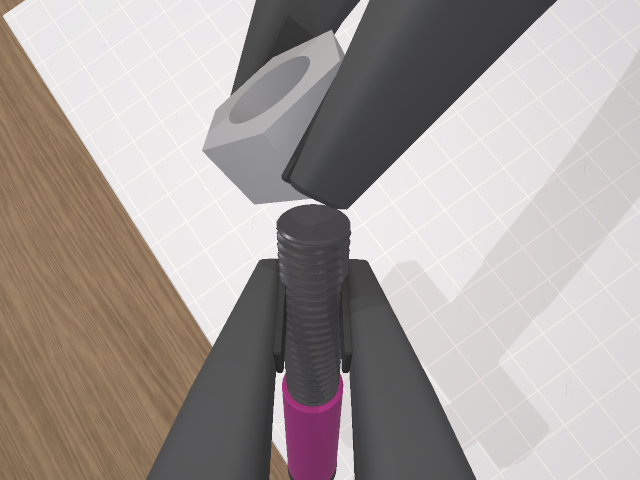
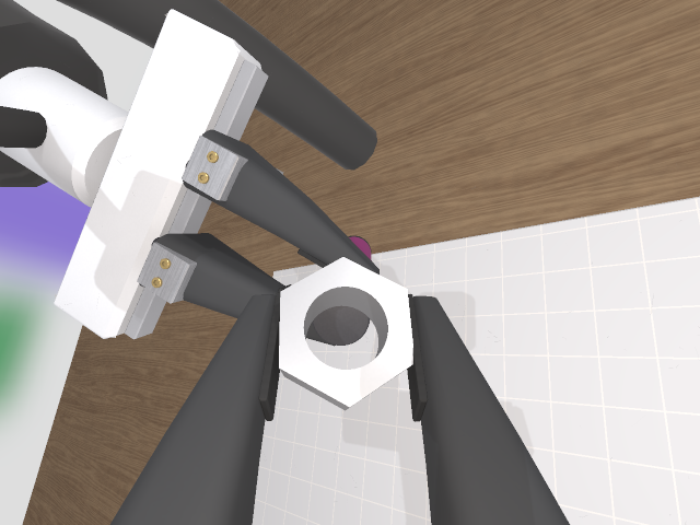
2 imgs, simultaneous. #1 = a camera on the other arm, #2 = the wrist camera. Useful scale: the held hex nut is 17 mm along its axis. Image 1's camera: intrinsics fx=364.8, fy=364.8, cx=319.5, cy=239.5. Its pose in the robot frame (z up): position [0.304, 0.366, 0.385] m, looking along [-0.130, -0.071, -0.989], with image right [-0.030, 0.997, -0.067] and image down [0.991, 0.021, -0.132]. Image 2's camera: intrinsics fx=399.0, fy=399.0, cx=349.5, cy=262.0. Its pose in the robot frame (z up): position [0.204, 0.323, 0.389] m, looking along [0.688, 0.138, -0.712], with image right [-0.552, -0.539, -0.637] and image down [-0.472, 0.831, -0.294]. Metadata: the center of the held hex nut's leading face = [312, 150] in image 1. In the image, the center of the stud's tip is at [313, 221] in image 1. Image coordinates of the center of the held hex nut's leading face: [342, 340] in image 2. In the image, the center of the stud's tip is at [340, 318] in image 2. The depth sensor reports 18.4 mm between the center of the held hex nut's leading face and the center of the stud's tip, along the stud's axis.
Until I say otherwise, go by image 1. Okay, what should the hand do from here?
Swing the held hex nut's rear end 32° right and 11° farther from the camera, pivoting on its leading end. Move the held hex nut 1.8 mm closer to the camera. Then slide it straight on.
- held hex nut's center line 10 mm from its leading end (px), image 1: [287, 116]
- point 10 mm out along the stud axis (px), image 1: [313, 186]
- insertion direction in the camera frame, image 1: [-0.02, 0.82, 0.57]
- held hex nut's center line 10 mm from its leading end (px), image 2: [344, 332]
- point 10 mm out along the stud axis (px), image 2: [338, 329]
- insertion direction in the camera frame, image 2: [0.04, -0.18, 0.98]
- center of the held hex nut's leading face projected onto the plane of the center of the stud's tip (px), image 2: [345, 319]
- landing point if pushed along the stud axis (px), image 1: [311, 217]
